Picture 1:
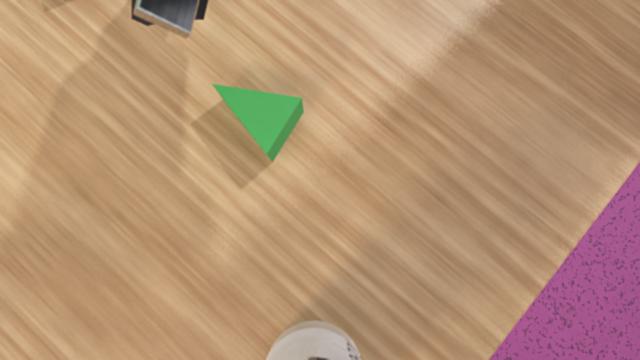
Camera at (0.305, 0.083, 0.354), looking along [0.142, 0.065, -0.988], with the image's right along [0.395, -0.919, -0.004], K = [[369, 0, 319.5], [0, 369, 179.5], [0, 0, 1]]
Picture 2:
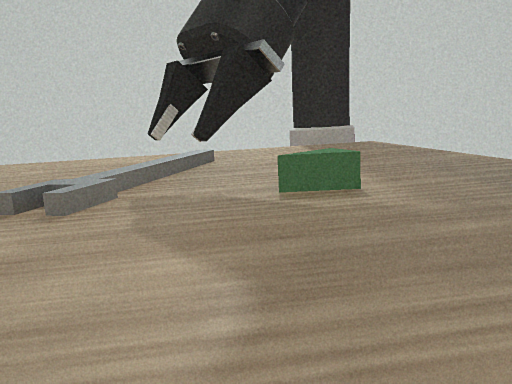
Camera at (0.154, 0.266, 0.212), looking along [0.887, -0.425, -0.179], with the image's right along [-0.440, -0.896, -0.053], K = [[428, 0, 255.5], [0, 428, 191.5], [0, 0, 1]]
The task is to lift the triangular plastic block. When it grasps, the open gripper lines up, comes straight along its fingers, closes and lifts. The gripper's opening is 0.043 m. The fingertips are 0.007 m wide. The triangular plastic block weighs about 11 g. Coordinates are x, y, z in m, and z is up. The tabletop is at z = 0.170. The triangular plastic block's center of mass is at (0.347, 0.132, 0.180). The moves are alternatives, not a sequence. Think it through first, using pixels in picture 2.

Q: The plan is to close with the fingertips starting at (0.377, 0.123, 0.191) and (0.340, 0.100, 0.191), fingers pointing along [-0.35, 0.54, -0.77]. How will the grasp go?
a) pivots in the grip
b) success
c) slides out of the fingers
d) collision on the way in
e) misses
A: Open fingertips: (307, 145) and (377, 145)
Their height above the table: 0.021 m
Way in: clear.
Between the pads: nothing. They close 0.003 m short of it.
Answer: e

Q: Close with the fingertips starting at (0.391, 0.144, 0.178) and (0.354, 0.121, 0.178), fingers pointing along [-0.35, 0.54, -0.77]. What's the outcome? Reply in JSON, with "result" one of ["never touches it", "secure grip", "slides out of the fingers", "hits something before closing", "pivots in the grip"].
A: Open fingertips: (267, 167) and (332, 168)
Their height above the table: 0.008 m
Way in: a finger hits the triangular plastic block at (335, 152).
Answer: {"result": "hits something before closing"}
